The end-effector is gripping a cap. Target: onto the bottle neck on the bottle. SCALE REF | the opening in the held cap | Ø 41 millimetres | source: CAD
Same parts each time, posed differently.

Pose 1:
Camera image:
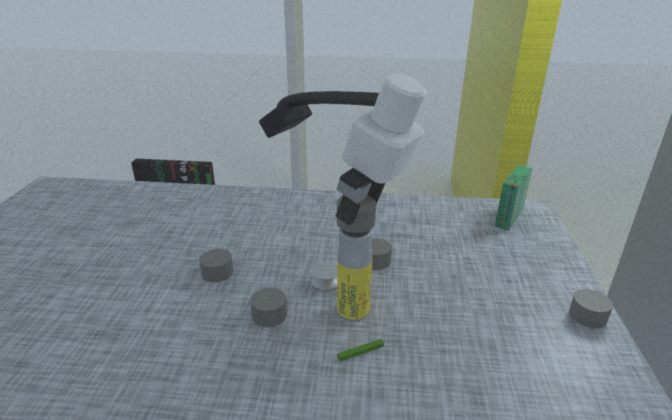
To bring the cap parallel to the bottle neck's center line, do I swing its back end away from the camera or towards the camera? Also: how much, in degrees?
0°

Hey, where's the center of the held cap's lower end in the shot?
(355, 222)

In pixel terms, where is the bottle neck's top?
(355, 229)

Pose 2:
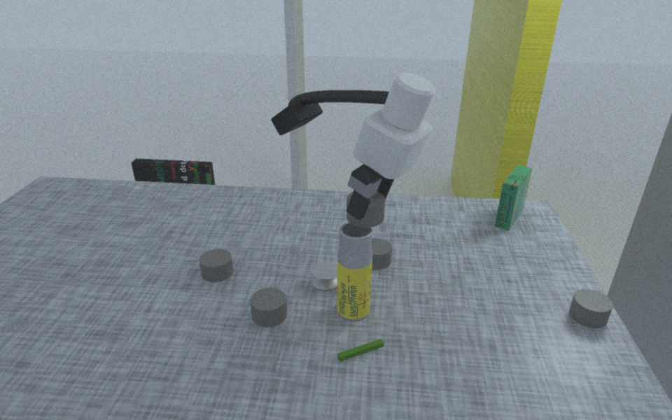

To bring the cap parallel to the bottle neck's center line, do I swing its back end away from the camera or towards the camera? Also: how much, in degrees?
0°

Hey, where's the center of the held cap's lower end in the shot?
(365, 217)

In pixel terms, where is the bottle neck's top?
(355, 229)

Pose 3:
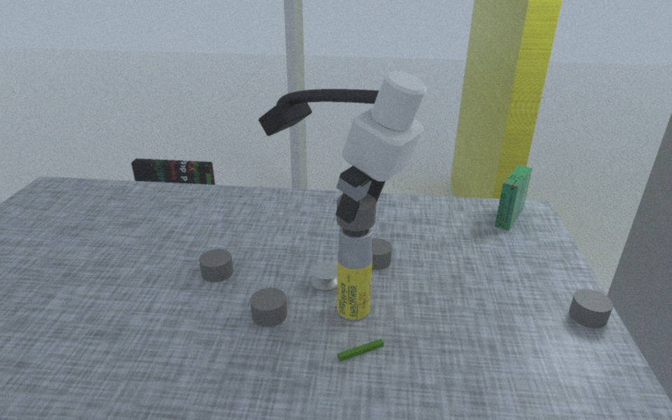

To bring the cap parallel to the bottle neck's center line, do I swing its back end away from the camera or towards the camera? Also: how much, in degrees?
0°

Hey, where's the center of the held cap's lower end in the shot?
(355, 221)

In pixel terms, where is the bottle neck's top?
(355, 229)

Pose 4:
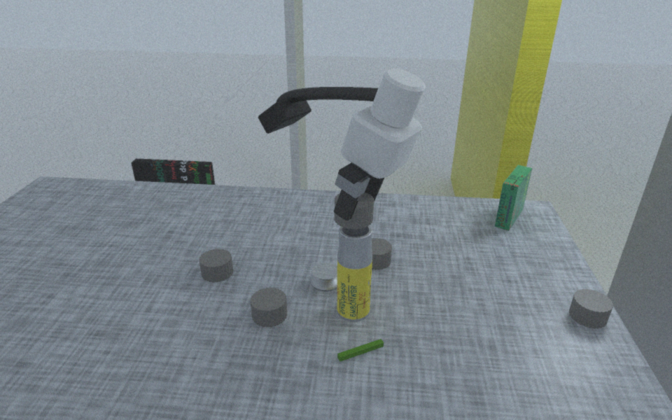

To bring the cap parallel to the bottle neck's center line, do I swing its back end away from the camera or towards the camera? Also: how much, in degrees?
towards, 1°

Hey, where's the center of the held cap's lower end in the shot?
(353, 219)

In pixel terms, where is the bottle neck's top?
(355, 229)

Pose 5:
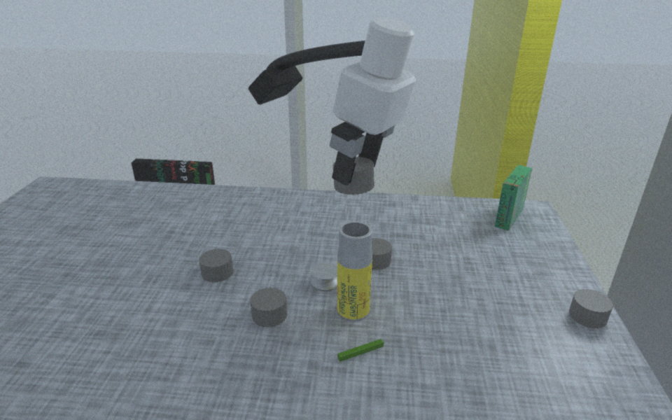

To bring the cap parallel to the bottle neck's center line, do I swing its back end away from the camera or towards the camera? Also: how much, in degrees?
towards, 2°

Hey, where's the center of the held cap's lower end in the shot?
(354, 186)

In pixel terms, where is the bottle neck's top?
(355, 229)
